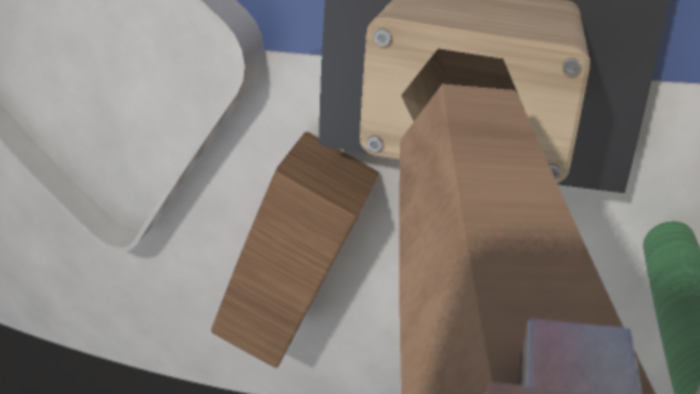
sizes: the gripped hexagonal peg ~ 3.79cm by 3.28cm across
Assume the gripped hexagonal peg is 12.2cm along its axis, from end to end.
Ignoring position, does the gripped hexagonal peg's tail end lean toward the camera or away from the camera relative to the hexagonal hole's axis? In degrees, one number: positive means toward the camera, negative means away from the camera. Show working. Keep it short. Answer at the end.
Tip at [471, 145]
50 mm back along its center line: [496, 251]
If it were straight, that would be at [445, 256]
The difference has a component of 14.4 px toward the camera
At about 4.02 px/mm, that's 14.4 / 4.02 = 3.6 mm
Its tail end leans asin(3.6 / 50) = 4° that way, so its tip points away from the camera
Answer: 4
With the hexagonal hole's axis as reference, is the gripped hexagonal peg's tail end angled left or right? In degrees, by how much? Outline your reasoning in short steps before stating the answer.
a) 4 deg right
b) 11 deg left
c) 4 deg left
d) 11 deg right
Tip at [471, 145]
50 mm back along its center line: [496, 251]
If it were straight, that would be at [445, 256]
The difference has a component of 47.6 px right
At about 5.11 px/mm, that's 47.6 / 5.11 = 9.3 mm
Its tail end leans asin(9.3 / 50) = 11° that way, so its tip points left
Answer: d
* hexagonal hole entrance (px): [463, 105]
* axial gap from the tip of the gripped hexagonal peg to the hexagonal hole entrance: 24.5 mm
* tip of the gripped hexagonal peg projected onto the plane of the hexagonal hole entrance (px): [480, 109]
